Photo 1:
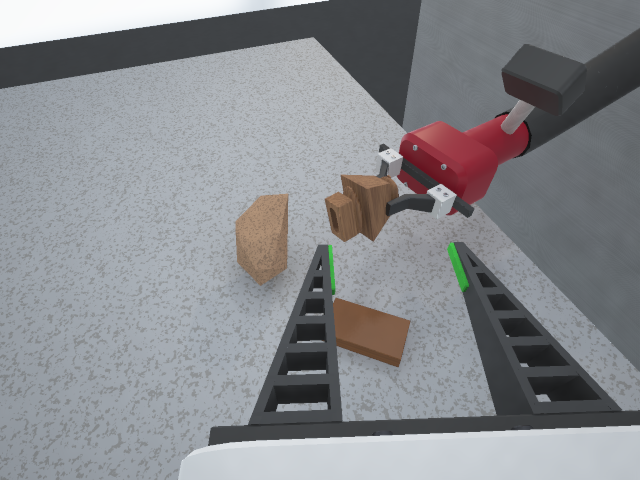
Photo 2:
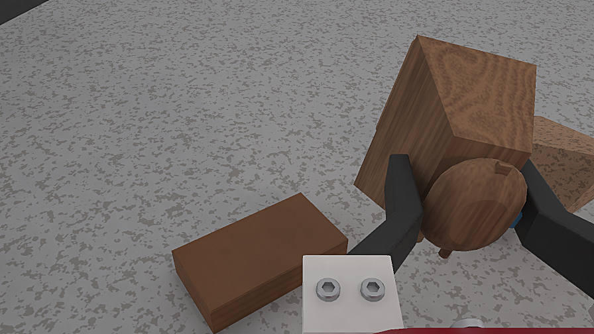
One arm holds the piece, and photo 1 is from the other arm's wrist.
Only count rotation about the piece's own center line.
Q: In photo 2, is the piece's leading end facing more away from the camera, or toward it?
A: away

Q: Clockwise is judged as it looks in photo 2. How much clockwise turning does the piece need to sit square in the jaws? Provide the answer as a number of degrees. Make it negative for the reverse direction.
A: -14

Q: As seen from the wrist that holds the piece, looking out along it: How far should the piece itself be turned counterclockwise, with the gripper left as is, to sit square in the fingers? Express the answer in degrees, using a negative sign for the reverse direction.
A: 14
